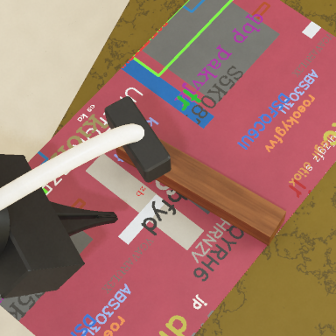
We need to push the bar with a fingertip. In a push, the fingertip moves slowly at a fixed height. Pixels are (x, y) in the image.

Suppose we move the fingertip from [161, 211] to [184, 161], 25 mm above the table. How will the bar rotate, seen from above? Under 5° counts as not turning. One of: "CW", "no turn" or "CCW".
CW

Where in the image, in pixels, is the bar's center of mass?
[199, 183]

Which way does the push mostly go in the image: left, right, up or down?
up
